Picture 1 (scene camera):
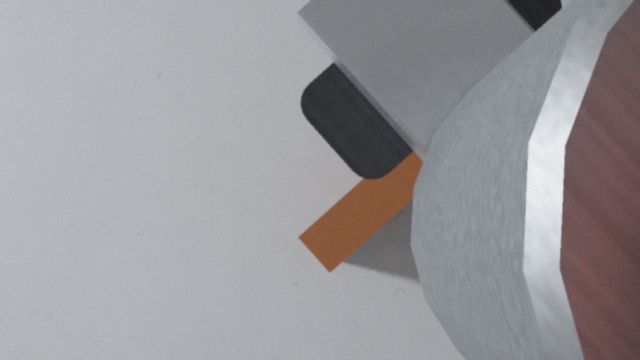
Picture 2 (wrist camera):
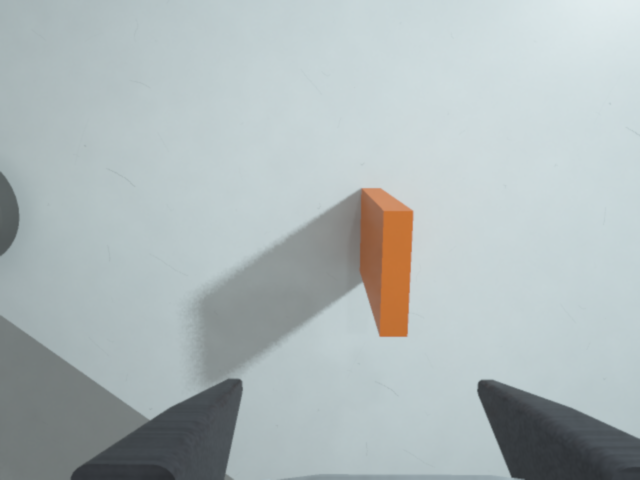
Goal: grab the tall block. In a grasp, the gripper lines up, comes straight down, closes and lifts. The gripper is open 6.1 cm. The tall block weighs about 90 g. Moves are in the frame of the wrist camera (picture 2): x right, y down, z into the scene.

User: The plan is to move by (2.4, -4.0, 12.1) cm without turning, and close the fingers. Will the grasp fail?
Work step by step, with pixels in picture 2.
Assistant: Open fingertips: (327, 236) and (437, 237)
Their height above the table: 8.0 cm
Way in: clear.
The fingers overlap it by 3.2 cm from their tips.
Width at the pads: 1.4 cm
Once gripped, the pads press on it head-on.
Weight: about 90 g
Center of mass: (380, 248), 1.2 cm horizontally from the middle of where it's gripped
The pads can hold that.
Answer: No

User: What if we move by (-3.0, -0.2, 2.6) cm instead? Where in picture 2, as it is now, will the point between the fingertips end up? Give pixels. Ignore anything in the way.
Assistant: (258, 350)

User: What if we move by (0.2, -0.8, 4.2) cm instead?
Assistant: (355, 322)

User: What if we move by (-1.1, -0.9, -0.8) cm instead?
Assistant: (315, 360)

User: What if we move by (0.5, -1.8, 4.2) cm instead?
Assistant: (362, 295)
